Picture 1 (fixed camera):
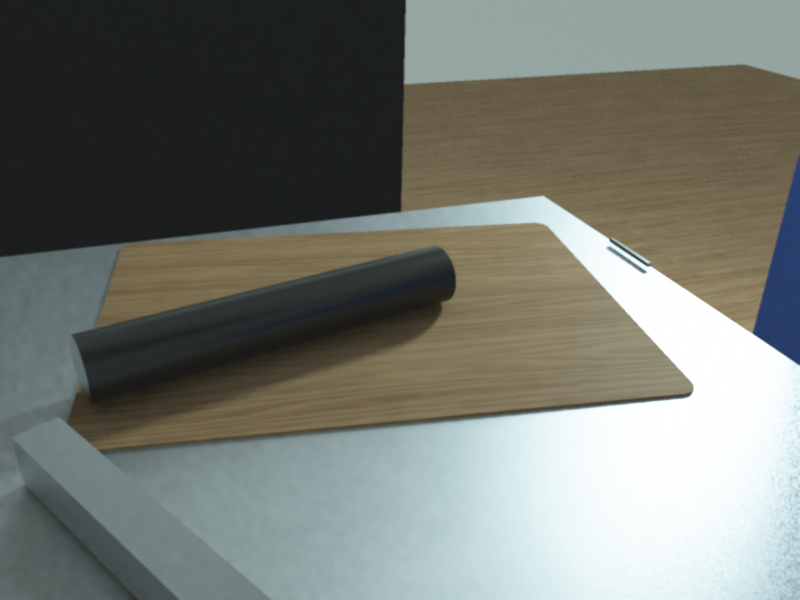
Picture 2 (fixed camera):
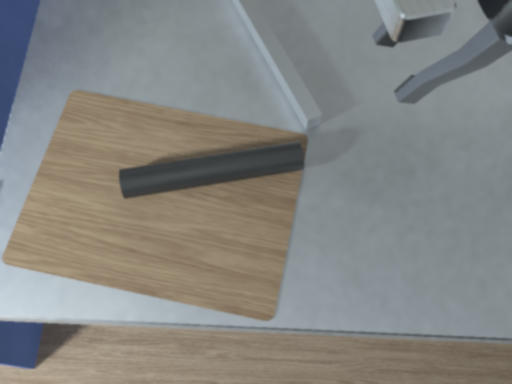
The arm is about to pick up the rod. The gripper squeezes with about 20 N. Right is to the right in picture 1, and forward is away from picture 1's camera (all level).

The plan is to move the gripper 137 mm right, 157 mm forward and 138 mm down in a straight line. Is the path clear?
No.
